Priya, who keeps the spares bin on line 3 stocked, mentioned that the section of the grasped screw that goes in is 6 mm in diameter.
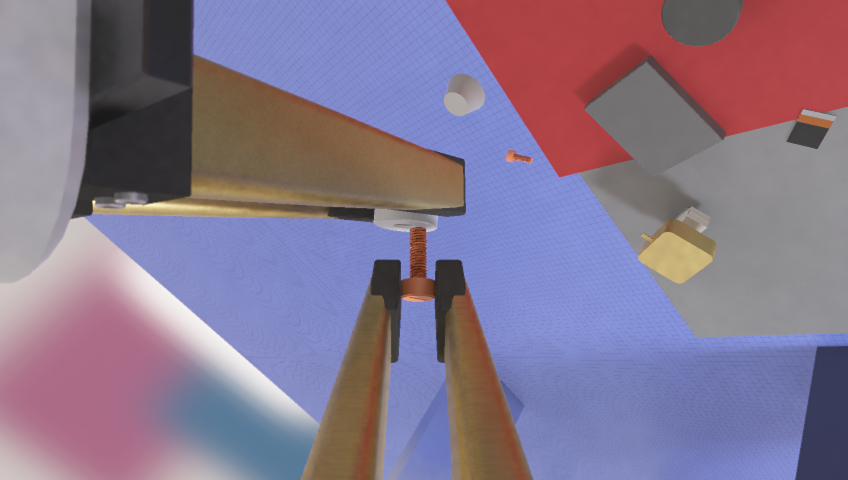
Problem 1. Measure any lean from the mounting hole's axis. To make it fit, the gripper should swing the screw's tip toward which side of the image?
Right
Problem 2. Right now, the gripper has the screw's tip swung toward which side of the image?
Left
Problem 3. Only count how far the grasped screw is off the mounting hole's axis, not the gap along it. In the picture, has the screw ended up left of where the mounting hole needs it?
No
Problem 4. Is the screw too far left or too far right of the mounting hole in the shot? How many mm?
Right, 4.5 mm
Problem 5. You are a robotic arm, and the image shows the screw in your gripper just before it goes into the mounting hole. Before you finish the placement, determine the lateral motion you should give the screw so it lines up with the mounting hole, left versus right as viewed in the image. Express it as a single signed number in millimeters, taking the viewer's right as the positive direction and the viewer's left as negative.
-4.5 mm
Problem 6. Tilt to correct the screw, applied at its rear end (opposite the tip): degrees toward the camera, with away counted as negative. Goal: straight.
-7.5°
